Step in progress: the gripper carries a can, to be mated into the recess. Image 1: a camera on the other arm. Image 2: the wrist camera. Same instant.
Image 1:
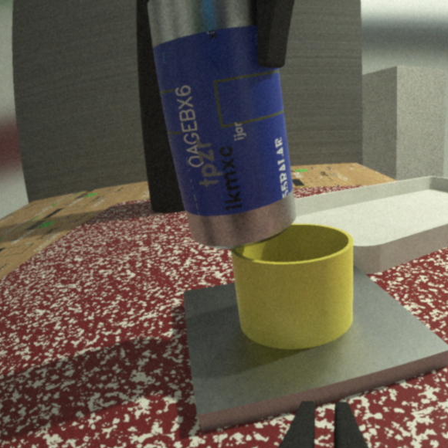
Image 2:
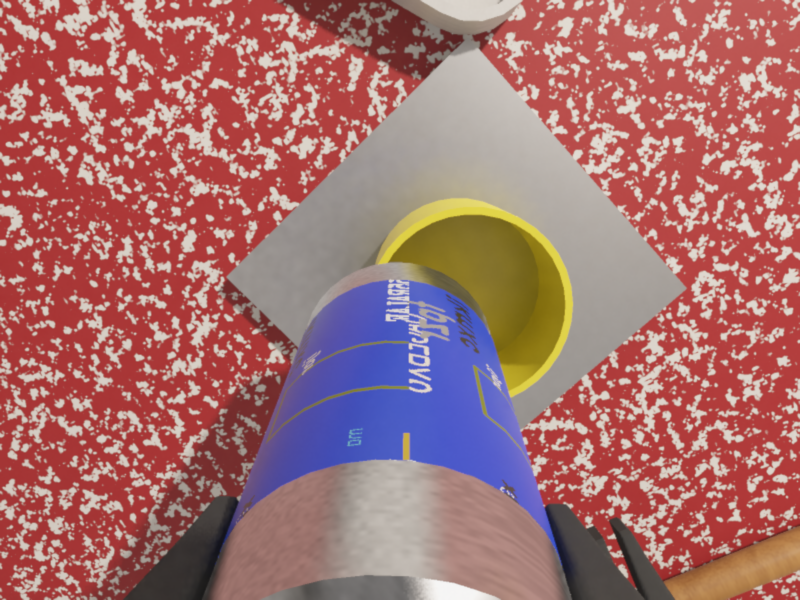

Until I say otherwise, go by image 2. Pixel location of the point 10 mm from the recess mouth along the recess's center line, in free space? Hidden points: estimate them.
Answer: (475, 321)

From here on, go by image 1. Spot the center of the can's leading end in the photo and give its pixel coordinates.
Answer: (244, 226)

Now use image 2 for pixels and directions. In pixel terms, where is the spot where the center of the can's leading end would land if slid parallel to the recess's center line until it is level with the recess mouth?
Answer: (398, 339)

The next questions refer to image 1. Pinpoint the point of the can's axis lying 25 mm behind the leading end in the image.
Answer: (232, 160)

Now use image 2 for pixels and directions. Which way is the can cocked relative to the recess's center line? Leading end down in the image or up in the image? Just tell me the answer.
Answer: Up

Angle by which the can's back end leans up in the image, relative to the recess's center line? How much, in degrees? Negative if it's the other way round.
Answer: -8

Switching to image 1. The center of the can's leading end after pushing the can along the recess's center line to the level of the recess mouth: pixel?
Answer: (245, 242)

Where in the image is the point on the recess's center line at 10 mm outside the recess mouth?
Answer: (290, 214)

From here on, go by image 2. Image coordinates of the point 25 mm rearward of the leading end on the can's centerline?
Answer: (395, 408)

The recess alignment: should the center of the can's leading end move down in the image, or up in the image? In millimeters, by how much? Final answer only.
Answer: 6.7 mm up

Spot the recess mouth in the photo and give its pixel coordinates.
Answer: (469, 310)

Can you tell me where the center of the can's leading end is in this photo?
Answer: (397, 347)

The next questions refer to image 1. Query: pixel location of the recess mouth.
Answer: (291, 240)
